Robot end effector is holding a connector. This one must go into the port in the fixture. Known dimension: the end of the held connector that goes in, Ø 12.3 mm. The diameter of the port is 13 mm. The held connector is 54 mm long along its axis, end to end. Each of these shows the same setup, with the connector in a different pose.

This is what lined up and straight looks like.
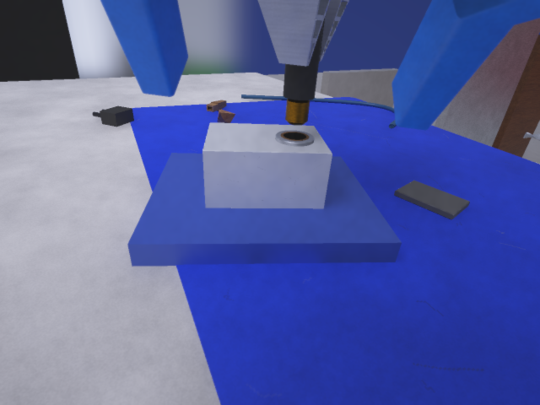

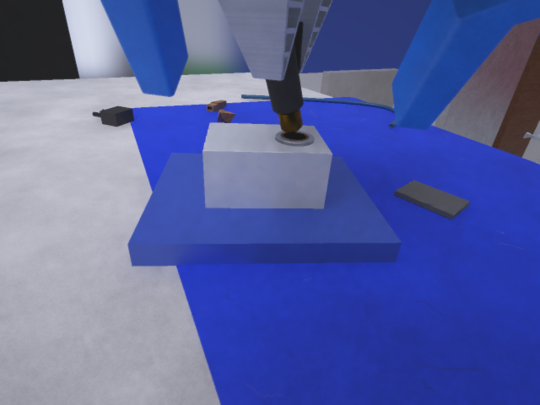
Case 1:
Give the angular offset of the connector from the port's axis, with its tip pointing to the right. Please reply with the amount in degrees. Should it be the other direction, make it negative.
14

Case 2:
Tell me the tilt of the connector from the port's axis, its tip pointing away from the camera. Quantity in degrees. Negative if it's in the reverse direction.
15

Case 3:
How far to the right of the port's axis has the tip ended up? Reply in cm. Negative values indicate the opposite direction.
-0.2
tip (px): x=292, y=128

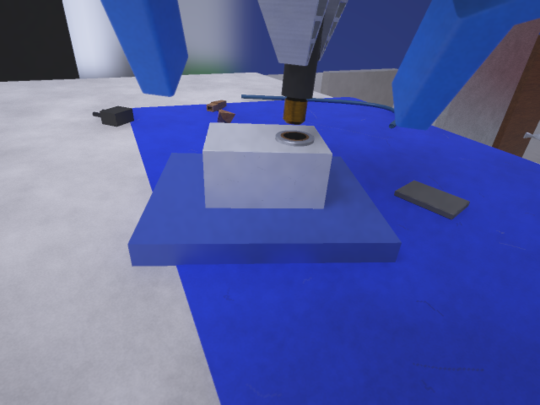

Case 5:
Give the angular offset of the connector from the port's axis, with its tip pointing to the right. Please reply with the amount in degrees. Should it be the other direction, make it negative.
-2

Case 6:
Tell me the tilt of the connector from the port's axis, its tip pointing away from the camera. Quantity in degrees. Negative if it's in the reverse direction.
-5

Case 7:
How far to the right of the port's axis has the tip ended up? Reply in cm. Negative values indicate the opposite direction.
-0.1
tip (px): x=293, y=123
